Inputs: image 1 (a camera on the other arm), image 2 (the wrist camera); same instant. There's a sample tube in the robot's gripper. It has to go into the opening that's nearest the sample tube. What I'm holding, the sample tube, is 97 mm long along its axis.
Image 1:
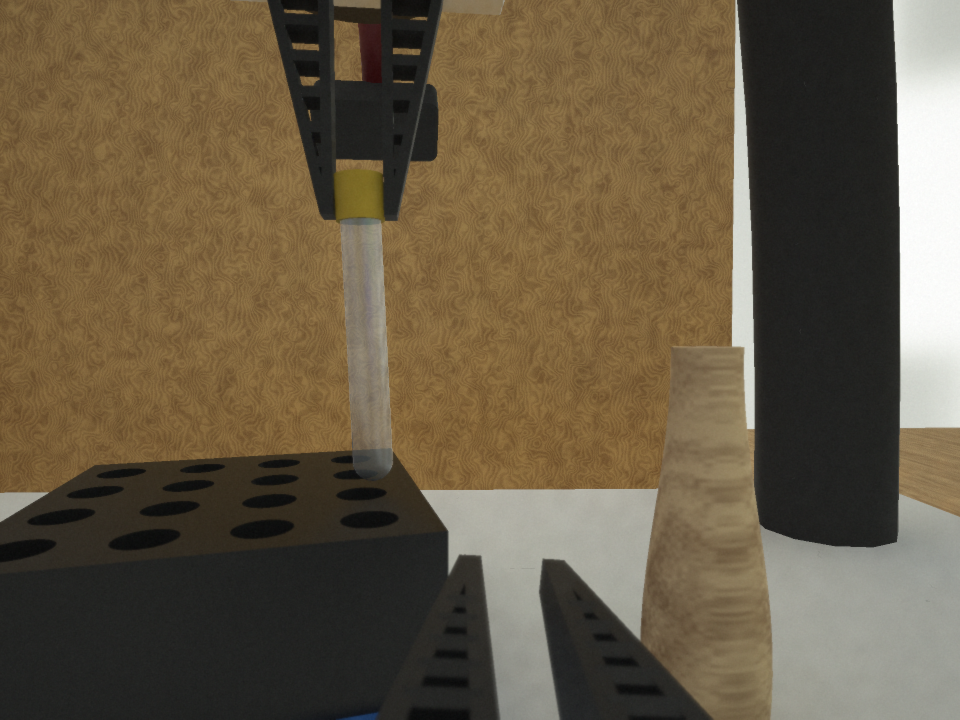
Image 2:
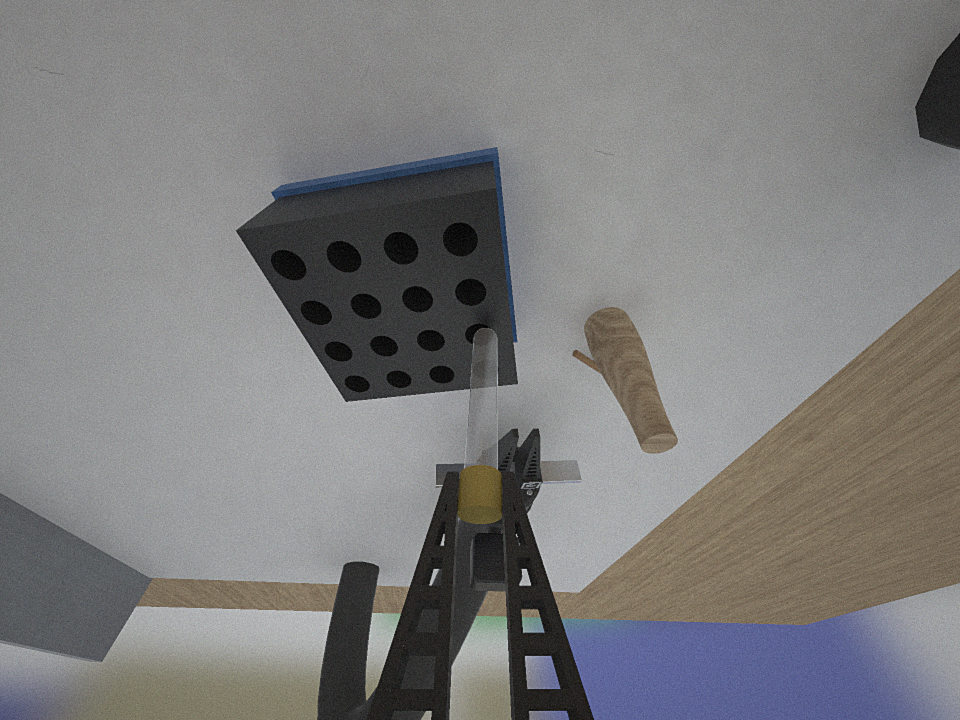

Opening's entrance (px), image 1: (361, 493)
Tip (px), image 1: (373, 479)
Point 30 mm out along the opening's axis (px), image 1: (360, 399)
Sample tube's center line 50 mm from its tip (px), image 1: (366, 325)
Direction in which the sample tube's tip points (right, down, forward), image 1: [0.04, 1.00, 0.07]
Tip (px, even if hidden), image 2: (485, 332)
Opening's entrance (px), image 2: (479, 335)
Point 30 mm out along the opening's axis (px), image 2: (478, 373)
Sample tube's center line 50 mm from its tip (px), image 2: (483, 404)
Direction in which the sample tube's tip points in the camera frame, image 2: [0.03, -0.69, 0.72]
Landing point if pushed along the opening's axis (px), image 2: (485, 328)
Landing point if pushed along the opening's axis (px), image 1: (374, 489)
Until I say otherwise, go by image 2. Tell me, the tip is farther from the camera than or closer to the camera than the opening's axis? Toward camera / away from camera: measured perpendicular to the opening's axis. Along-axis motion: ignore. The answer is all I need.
Closer
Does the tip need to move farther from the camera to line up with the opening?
Yes
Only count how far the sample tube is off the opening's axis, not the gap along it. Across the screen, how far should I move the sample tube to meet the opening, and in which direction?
3.7 mm to the left
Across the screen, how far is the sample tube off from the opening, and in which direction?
3.7 mm to the right
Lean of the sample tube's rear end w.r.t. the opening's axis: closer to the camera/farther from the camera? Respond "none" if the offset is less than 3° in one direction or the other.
none
